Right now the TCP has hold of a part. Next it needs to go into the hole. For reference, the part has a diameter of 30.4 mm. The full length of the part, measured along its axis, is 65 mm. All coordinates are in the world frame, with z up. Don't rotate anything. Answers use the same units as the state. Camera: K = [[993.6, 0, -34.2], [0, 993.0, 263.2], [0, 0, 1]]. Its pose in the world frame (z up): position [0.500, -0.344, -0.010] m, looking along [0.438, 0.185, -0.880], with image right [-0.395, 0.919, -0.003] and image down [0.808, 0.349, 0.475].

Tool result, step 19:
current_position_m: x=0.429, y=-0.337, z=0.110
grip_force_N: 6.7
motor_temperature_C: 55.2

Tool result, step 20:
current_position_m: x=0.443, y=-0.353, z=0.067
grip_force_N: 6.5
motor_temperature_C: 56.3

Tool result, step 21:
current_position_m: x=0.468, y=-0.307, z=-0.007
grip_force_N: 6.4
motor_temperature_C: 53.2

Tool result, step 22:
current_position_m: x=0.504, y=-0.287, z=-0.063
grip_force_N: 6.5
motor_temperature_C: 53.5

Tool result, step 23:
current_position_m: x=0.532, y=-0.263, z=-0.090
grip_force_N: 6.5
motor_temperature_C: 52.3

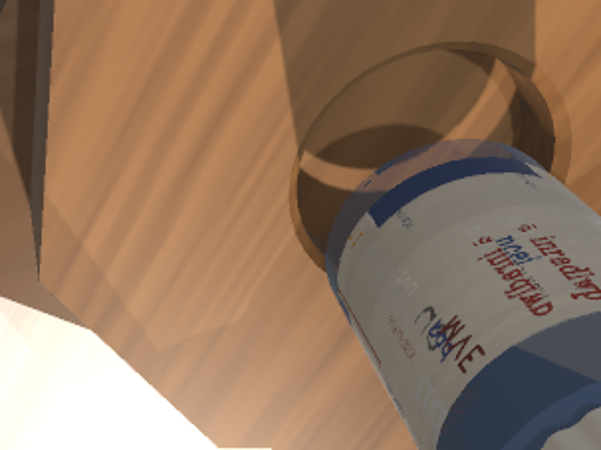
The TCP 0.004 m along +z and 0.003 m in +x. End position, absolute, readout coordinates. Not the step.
x=0.535, y=-0.263, z=-0.086
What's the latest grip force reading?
6.5 N
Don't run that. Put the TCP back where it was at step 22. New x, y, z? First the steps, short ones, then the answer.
Now at x=0.532, y=-0.263, z=-0.090
Move by x=-0.028, y=-0.024, z=0.027
x: 0.532 - 0.028 = 0.504
y: -0.263 - 0.024 = -0.287
z: -0.090 + 0.027 = -0.063
Answer: x=0.504, y=-0.287, z=-0.063
